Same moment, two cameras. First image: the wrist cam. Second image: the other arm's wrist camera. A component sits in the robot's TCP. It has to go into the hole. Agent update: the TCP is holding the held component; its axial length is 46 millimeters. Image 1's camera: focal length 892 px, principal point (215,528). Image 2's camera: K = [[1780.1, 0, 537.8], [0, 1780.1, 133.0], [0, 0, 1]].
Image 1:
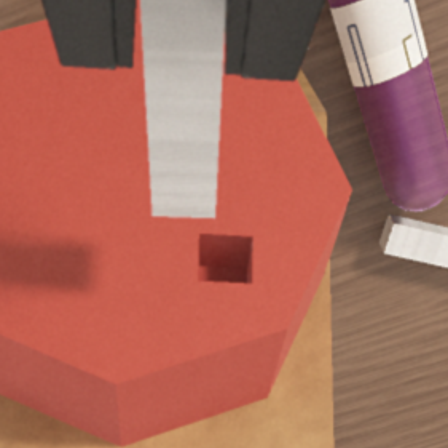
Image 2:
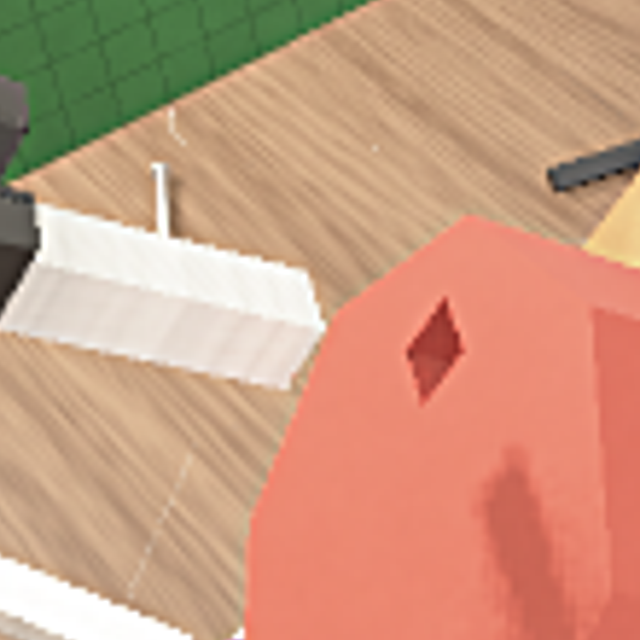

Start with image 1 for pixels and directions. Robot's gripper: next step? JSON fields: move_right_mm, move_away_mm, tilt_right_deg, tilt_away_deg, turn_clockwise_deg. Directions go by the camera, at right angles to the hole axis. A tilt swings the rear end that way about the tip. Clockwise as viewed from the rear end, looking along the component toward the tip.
{"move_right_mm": 7.1, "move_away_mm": 4.1, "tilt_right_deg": 2, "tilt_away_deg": 0, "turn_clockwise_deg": 0}
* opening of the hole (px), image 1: (225,258)
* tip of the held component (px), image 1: (184,191)
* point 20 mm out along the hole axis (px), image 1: (236,177)
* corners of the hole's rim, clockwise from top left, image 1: (199,233), (253,236), (252,284), (197,281)
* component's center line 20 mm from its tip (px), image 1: (184,80)
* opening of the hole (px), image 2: (434,350)
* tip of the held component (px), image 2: (296,330)
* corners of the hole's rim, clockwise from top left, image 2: (445,295), (464,350), (423,406), (405,350)
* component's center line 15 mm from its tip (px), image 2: (162,299)
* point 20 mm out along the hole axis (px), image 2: (277,308)
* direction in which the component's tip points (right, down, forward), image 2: [0.79, 0.26, 0.55]
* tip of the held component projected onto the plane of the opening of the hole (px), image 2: (466,374)
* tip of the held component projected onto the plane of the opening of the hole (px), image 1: (180,275)
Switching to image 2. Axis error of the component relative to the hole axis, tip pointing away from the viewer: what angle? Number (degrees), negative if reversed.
2
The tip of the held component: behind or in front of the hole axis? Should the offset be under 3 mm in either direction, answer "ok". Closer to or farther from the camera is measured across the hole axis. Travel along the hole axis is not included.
in front
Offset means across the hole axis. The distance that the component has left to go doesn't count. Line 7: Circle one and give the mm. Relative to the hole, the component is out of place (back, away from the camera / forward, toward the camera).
Forward, toward the camera, 8.0 mm
